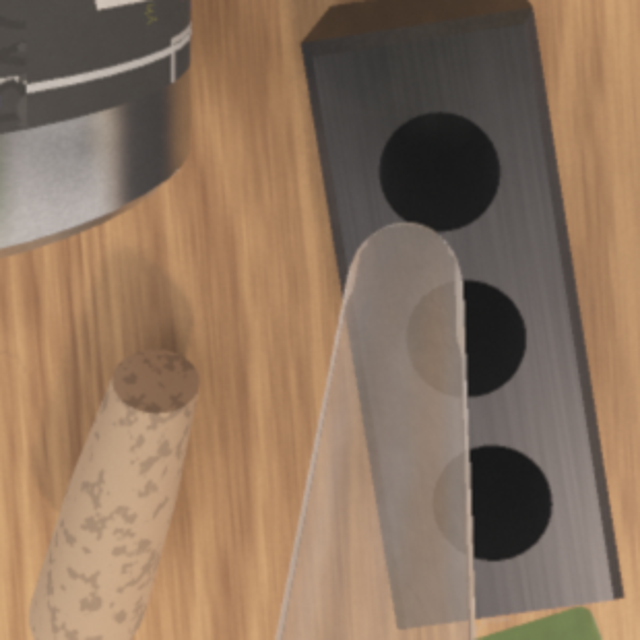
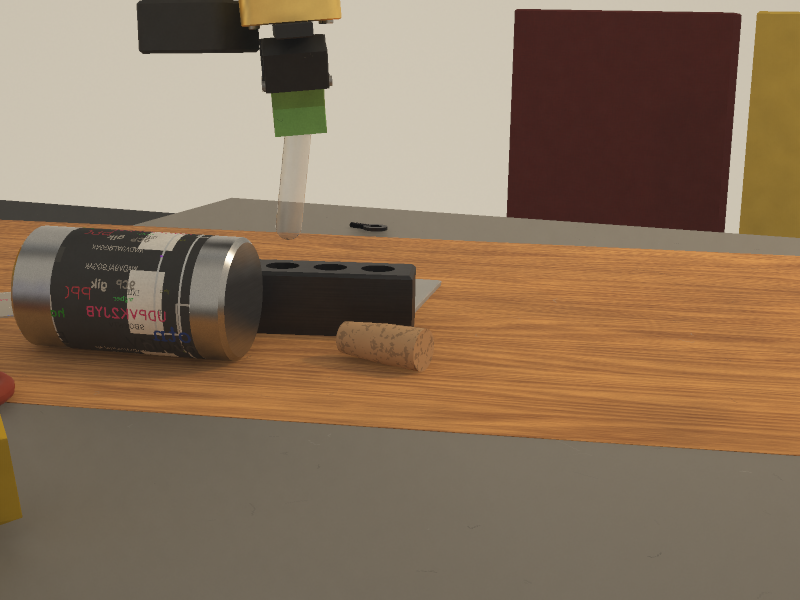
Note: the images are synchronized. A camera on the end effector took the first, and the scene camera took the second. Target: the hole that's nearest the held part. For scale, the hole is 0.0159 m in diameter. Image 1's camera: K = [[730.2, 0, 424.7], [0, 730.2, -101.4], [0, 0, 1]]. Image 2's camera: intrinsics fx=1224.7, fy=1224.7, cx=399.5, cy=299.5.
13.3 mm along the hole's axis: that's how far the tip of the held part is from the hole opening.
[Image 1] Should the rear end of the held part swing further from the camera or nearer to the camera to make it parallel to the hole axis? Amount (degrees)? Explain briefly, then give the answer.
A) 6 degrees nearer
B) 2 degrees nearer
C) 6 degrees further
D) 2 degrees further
Tip at (407, 251)
30 mm back along its center line: (386, 509)
If it were straight, that would be at (391, 468)
The difference has a component of 43.3 px further from the camera
At about 13.61 px/mm, that's 43.3 / 13.61 = 3.2 mm
Its rear end leans asin(3.2 / 30) = 6° that way, so its tip points nearer to the camera
Final answer: A

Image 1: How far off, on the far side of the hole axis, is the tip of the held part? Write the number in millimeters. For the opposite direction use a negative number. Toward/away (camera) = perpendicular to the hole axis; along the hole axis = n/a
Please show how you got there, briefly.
Image 1: tip at (407, 251), hole at (439, 172)
Image 2: tip at (287, 239), hole at (282, 265)
Let g be the gap along the axis, d the offset away from image 1's camera, and s the offset to the right in image 1
s ≈ -3.6 mm
In image 1 it looks 8.3 mm out along the axis: 0.38 g + 0.92 d + 0.04 s = 8.3
In image 2 it looks 12.2 mm out along the axis: 0.98 g - 0.07 d + 0.18 s = 12.2
Solving: g = 13.4 mm, d = 3.7 mm
Final answer: 3.7

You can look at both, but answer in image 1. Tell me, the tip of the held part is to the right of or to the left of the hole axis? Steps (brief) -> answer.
Tip at (407, 251), hole at (439, 172)
Gap along the axis ≈ 13.3 mm
Pushed straight in, it lands at (411, 198)
Its miss has a component of 27.3 px to the left
Scale that way ≈ 7.67 px/mm
Offset = 27.3 / 7.67 = 3.6 mm
Final answer: Left

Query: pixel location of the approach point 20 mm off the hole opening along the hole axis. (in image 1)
(440, 251)

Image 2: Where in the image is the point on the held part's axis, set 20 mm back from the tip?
(291, 197)

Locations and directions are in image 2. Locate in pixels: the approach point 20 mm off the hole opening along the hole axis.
(282, 223)

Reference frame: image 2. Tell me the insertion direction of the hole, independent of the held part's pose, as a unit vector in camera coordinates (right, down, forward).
[-0.02, 0.97, 0.22]

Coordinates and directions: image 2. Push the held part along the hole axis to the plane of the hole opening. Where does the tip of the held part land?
(287, 267)

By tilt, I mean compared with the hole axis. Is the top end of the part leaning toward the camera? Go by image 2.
Yes
